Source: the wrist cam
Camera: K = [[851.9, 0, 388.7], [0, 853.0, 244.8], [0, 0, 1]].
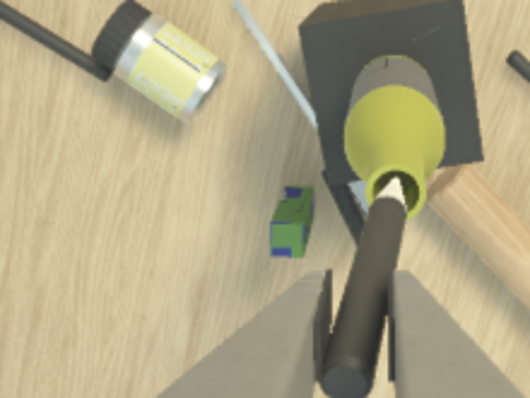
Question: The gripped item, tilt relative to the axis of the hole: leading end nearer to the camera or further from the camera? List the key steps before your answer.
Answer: If it were straight, the gripped item would be seen about 16° from end-on
It's seen about 21° from end-on
Its rear end leans 21 - 16 = 5° further from the camera, so its leading end points nearer to the camera
Answer: Nearer

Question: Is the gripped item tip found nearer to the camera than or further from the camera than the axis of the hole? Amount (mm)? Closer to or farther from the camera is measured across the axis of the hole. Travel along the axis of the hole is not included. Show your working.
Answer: Leading end at (395, 181), hole at (395, 193)
Gap along the axis ≈ 7.3 mm
Pushed straight in, it lands at (395, 172)
Its miss has a component of 20.5 px nearer to the camera
Scale that way ≈ 4.01 px/mm
Offset = 20.5 / 4.01 = 5.1 mm
Answer: 5.1 mm nearer

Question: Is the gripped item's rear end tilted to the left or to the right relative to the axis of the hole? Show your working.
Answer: Leading end at (395, 181)
50 mm back along its center line: (371, 277)
If it were straight, that would be at (397, 258)
The difference has a component of 26.8 px to the left
At about 5.63 px/mm, that's 26.8 / 5.63 = 4.8 mm
Its rear end leans asin(4.8 / 50) = 6° that way, so its leading end points to the right
Answer: Left
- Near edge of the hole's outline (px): (395, 170)
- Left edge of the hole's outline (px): (371, 193)
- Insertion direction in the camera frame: [0.00, -0.34, 0.94]
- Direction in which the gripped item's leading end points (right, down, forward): [0.09, -0.41, 0.91]
